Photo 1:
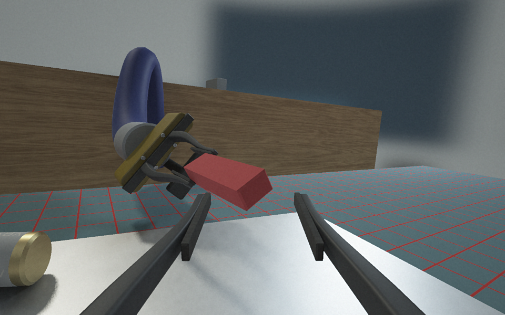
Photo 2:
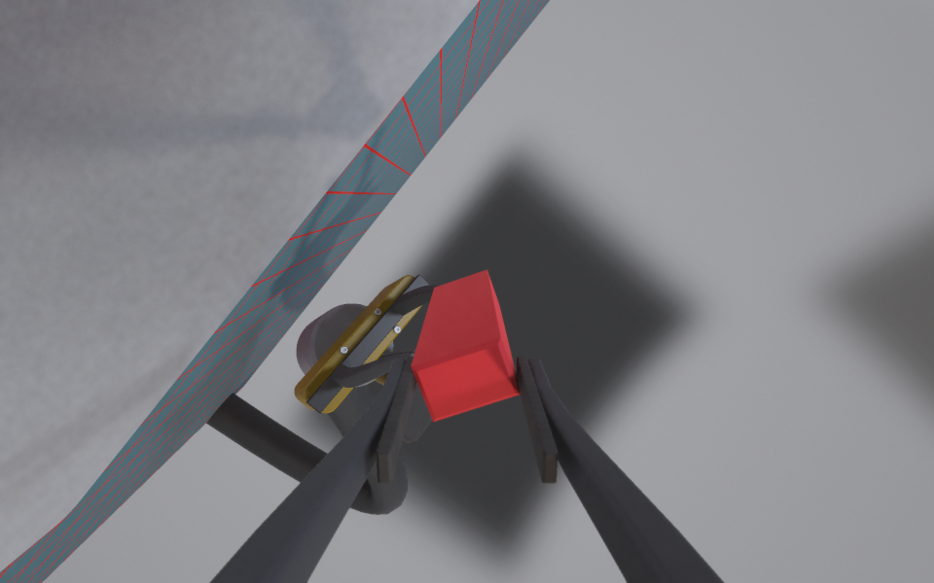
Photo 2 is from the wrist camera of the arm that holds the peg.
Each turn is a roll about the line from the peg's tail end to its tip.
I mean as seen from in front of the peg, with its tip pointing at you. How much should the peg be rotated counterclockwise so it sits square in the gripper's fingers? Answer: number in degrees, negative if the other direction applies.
19
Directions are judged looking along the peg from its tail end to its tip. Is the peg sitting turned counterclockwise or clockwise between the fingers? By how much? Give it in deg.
Counterclockwise, 19°
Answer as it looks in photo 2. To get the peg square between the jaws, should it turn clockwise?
Yes
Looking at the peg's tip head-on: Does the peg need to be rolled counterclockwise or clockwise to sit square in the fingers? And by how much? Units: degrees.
Counterclockwise, 19°
